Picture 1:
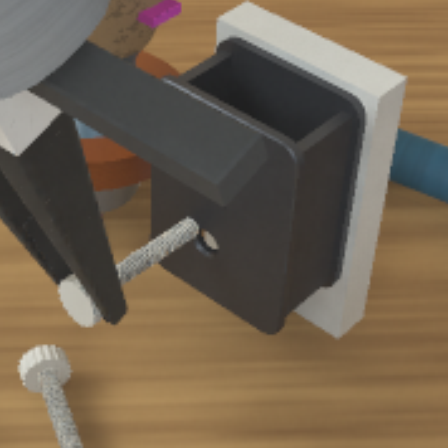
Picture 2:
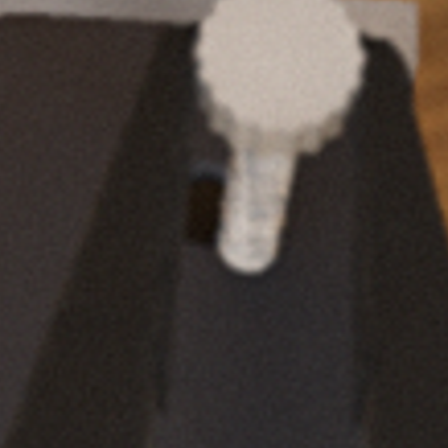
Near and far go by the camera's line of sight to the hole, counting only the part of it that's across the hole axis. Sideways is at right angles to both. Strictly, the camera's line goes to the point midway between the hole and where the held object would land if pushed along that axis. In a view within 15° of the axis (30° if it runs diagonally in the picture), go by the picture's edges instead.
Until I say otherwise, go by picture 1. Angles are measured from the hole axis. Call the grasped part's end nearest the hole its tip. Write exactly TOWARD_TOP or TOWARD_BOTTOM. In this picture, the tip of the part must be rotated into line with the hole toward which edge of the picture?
TOWARD_TOP
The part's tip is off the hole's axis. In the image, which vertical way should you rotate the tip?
Up
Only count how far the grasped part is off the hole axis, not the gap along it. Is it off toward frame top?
Yes
